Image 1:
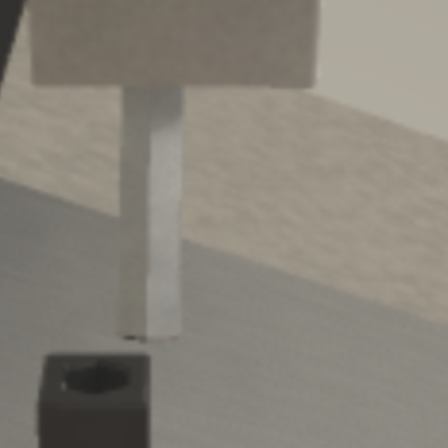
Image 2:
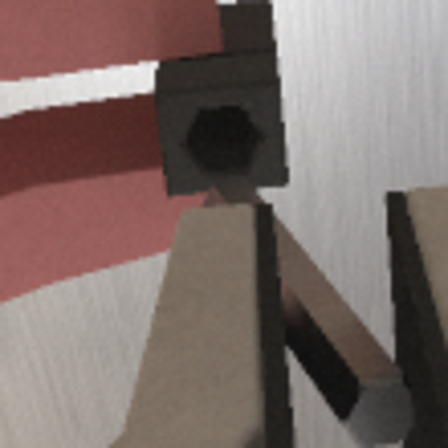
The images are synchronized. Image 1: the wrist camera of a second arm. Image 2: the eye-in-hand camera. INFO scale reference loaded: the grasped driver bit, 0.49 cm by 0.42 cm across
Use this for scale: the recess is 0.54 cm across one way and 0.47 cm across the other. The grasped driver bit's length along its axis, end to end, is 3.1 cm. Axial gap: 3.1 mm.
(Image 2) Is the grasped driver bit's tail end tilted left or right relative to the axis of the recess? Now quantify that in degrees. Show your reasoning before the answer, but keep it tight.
Tip at [230, 208]
30 mm back along its center line: [375, 403]
If it were straight, that would be at [233, 415]
The difference has a component of 142.7 px right
At about 18.72 px/mm, that's 142.7 / 18.72 = 7.6 mm
Its tail end leans asin(7.6 / 30) = 15° that way, so its tip points left
So: 15 degrees right

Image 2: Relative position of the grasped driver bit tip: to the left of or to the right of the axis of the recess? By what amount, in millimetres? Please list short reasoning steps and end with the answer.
Tip at [230, 208], recess at [222, 140]
Gap along the axis ≈ 3.1 mm
Pushed straight in, it lands at [230, 192]
Its miss has a component of 7.0 px right
Scale that way ≈ 14.21 px/mm
Offset = 7.0 / 14.21 = 0.5 mm
So: 0.5 mm right

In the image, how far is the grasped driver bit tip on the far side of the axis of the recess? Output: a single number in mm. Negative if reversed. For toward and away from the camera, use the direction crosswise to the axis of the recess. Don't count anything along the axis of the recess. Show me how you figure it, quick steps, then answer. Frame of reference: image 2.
Image 2: tip at [230, 208], recess at [222, 140]
Image 1: tip at [148, 337], recess at [95, 376]
Let g be the gap along the axis, d the offset away from image 2's camera, and s the offset to the right in image 2
s ≈ 0.5 mm
In image 2 it looks 4.7 mm out along the axis: 0.33 g + 0.95 d - 0.01 s = 4.7
In image 1 it looks 2.8 mm out along the axis: 0.9 g - 0.06 d + 0.42 s = 2.8
Solving: g = 3.1 mm, d = 3.9 mm
So: +3.9

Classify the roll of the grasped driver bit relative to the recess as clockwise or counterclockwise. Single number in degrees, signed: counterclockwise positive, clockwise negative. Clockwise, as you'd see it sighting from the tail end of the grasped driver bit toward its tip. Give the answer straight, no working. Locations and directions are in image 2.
-3
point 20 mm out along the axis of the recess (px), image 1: [88, 104]
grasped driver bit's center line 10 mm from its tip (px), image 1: [151, 196]
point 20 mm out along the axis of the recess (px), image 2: [223, 251]
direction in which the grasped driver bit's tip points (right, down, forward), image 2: [-0.30, -0.41, 0.86]
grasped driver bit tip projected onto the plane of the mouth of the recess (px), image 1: [149, 375]

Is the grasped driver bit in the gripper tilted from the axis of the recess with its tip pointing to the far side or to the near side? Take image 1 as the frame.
near side

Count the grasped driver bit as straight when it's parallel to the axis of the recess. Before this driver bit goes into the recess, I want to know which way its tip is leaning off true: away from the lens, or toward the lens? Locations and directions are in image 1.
Toward the lens
